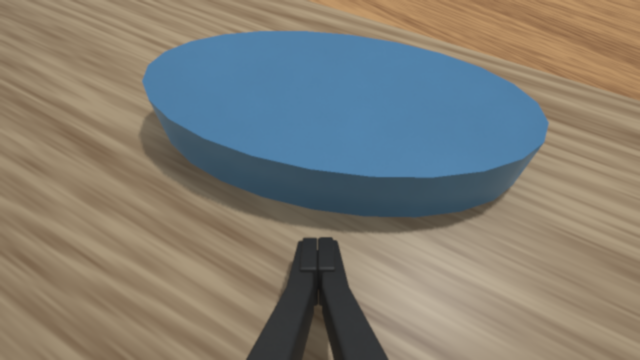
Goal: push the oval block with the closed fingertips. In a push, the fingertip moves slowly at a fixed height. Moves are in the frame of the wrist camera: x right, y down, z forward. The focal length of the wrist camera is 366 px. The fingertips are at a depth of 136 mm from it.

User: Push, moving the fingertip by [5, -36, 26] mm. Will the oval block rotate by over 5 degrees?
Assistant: No.

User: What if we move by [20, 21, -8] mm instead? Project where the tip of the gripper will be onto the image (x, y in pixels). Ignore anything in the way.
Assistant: [376, 318]
